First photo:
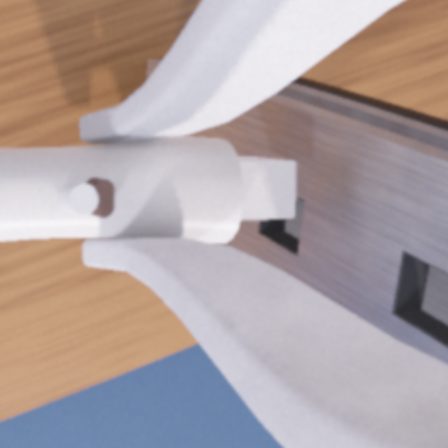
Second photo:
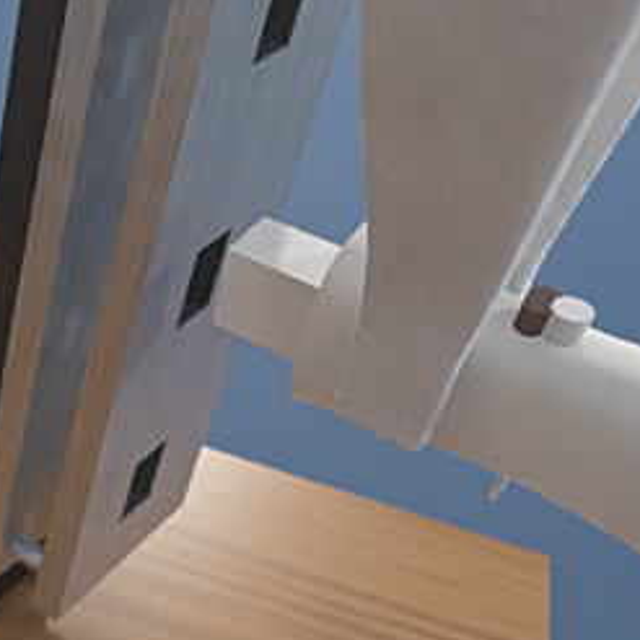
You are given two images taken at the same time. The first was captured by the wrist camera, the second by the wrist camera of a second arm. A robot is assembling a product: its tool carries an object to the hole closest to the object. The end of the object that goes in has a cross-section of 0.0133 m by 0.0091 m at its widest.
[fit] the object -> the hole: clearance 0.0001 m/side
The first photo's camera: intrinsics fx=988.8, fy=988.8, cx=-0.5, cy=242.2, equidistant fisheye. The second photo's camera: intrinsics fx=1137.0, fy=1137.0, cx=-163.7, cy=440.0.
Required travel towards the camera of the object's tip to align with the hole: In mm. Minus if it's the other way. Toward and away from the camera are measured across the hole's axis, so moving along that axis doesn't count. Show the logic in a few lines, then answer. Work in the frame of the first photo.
The first photo: tip at [275, 186], hole at [280, 217]
The second photo: tip at [236, 270], hole at [203, 280]
Let g be the gap along the axis, d the offset away from the first photo's camera, and s the offset downward in the first photo
s ≈ -5.4 mm
In the first photo it looks 0.7 mm out along the axis: 0.85 g + 0.52 d + 0.01 s = 0.7
In the second photo it looks -3.1 mm across the axis (down is positive): 0.67 d - 0.75 s = -3.1
Solving: g = 7.4 mm, d = -10.7 mm
Answer: -10.7
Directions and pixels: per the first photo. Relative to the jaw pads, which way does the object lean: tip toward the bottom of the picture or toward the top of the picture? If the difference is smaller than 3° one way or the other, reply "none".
none
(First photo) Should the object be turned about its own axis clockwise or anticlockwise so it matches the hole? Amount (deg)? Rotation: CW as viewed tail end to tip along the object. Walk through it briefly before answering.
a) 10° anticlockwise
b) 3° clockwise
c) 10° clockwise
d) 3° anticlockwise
Across its tip, its midline runs from [274, 212] to [275, 160]
Matched to the hole, that would run from [272, 211] to [277, 160]
So it's rolled about 10° anticlockwise
Answer: c
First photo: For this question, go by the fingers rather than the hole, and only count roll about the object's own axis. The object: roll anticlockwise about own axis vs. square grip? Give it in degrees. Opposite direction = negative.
-6
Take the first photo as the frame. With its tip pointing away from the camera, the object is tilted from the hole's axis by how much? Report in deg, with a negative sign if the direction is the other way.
1
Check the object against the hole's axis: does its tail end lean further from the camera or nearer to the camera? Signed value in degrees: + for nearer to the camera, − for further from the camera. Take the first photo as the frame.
1
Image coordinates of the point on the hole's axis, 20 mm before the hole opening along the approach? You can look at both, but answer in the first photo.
[180, 220]
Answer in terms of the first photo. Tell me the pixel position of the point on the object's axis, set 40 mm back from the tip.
[47, 191]
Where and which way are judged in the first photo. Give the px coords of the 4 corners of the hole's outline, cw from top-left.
[264, 182], [303, 202], [296, 254], [259, 231]
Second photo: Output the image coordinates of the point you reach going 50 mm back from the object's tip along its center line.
[617, 436]
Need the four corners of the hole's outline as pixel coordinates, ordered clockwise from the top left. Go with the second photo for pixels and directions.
[198, 253], [230, 230], [207, 305], [176, 328]
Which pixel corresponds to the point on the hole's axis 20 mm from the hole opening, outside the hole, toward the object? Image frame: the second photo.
[325, 336]
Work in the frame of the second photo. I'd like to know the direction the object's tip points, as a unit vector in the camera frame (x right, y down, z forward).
[-0.72, -0.47, 0.51]
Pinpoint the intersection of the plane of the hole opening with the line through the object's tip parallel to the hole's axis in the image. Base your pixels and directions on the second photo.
[190, 249]
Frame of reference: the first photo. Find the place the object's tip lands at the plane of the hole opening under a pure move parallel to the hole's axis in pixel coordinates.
[312, 185]
